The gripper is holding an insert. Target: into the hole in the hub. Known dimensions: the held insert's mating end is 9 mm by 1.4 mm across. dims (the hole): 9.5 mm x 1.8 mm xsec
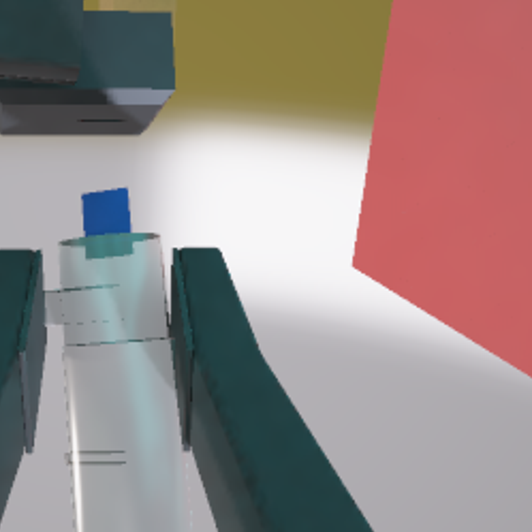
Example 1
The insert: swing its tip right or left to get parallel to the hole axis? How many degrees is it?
2.3° right
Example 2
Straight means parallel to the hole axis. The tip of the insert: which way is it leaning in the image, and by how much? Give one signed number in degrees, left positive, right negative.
2.3°
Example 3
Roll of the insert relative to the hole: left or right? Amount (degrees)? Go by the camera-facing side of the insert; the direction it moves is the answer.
30.6° left
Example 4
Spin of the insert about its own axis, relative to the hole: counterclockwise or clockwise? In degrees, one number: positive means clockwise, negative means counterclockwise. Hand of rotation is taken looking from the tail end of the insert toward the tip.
-30.6
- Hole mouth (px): (101, 120)
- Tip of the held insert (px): (105, 191)
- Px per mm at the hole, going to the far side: 1.4
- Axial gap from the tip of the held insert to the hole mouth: 13 mm
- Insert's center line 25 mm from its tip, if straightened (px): (110, 333)
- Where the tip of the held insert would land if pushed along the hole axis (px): (103, 118)
